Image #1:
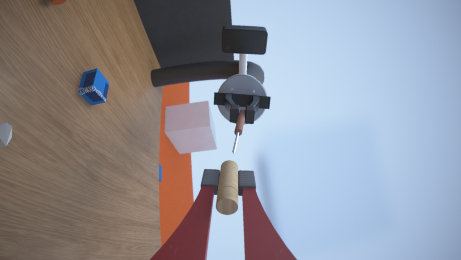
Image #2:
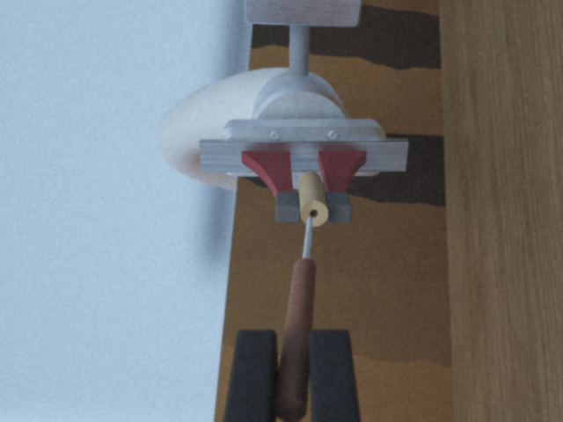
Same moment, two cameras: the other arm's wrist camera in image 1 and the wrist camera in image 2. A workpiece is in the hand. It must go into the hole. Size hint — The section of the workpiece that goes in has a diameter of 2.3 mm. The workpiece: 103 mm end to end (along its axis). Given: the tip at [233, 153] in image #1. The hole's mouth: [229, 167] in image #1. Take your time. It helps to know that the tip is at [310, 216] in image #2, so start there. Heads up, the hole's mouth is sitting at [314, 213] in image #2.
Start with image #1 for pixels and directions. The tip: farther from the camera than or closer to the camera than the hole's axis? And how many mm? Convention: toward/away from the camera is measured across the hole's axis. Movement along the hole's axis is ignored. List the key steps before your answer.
Image #1: tip at [233, 153], hole at [229, 167]
Image #2: tip at [310, 216], hole at [314, 213]
Let g be the gap along the axis, d the offset away from image #1's camera, and s the offset to the right in image #1
s ≈ 2.3 mm
In image #1 it looks 10.0 mm out along the axis: 0.53 g - 0.85 d + 0.01 s = 10.0
In image #2 it looks 0.9 mm out along the axis: 0.4 g + 0.91 d - 0.13 s = 0.9
Solving: g = 12.3 mm, d = -4.1 mm
Answer: closer, 4.1 mm
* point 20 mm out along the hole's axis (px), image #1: [230, 153]
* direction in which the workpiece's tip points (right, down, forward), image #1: [-0.12, 0.37, -0.92]
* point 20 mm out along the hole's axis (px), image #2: [317, 234]
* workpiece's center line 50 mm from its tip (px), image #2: [303, 282]
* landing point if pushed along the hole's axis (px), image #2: [309, 204]
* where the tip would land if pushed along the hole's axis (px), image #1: [233, 162]
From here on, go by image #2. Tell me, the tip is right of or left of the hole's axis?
left
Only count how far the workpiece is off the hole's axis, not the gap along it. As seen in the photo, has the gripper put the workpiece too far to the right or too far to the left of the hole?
It has put it too far to the left.
